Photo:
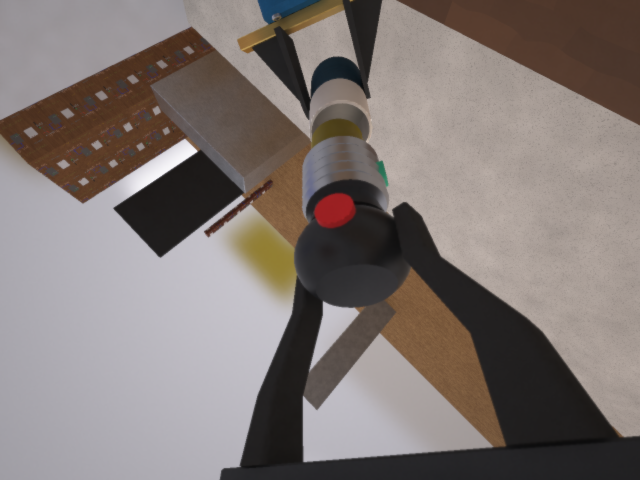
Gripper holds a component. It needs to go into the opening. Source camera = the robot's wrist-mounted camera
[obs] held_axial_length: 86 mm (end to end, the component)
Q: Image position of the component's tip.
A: (336, 141)
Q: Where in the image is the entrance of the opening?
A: (340, 132)
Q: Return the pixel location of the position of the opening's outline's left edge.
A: (311, 135)
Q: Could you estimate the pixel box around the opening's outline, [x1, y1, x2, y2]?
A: [311, 103, 369, 156]
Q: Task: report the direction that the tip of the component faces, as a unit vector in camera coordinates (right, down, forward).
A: [-0.04, -0.76, 0.65]
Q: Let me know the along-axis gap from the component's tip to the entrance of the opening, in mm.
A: 6.4 mm
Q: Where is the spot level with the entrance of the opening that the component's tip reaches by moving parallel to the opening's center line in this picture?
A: (336, 135)
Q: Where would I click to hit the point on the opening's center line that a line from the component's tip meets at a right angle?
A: (341, 138)
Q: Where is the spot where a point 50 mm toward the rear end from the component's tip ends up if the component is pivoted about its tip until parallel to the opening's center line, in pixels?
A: (341, 210)
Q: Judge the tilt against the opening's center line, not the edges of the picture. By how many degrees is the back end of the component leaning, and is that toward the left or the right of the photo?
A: 2°, toward the right.
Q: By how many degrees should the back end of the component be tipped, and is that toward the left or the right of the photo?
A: 2°, toward the left.
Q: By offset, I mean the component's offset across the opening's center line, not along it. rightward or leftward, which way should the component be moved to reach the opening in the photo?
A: rightward
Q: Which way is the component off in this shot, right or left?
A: It's off to the left.
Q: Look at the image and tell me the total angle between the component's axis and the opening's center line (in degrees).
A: 2 degrees
